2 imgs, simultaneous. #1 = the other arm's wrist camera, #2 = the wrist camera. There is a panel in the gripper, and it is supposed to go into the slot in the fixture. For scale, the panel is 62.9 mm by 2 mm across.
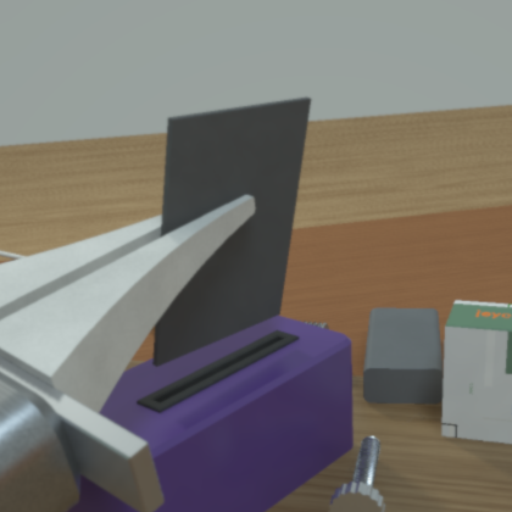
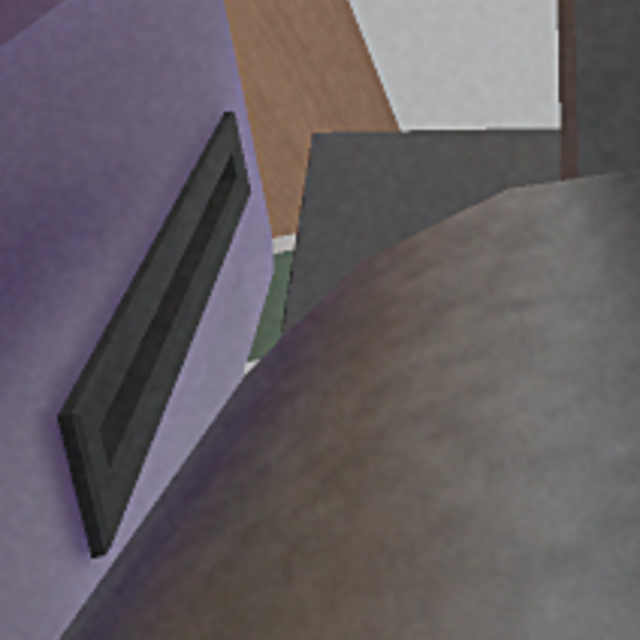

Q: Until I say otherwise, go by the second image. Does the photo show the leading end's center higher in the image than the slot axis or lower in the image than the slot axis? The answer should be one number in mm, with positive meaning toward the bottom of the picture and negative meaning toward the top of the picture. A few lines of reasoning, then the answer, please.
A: Leading end at (297, 236), slot at (190, 271)
Gap along the axis ≈ 10.5 mm
Pushed straight in, it lands at (190, 259)
Its miss has a component of 11.7 px toward the top of the picture
Scale that way ≈ 10.09 px/mm
Offset = 11.7 / 10.09 = 1.2 mm
Final answer: -1.2
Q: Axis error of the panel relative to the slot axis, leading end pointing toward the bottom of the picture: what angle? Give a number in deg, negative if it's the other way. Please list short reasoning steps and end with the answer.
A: Leading end at (297, 236)
10 mm back along its center line: (396, 232)
If it were straight, that would be at (395, 216)
The difference has a component of 16.5 px toward the bottom of the picture
At about 9.7 px/mm, that's 16.5 / 9.7 = 1.7 mm
Its rear end leans asin(1.7 / 10) = 10° that way, so its leading end points toward the top of the picture
Final answer: -10
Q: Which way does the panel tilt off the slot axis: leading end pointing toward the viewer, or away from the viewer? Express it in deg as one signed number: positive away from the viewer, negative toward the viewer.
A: -7
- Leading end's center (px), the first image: (220, 338)
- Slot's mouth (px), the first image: (223, 365)
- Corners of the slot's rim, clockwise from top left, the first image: (152, 398), (277, 334), (285, 337), (160, 401)
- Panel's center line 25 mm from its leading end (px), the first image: (227, 275)
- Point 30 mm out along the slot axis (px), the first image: (216, 288)
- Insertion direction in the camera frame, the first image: [0.03, 0.91, 0.42]
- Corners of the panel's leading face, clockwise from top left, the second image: (312, 134), (311, 149), (272, 402), (273, 377)
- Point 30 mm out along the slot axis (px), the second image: (487, 208)
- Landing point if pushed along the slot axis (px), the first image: (223, 364)
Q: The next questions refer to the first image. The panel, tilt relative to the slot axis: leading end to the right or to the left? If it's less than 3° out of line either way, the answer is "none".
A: Left
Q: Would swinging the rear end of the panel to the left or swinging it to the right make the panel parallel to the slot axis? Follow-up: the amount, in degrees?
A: 10° left
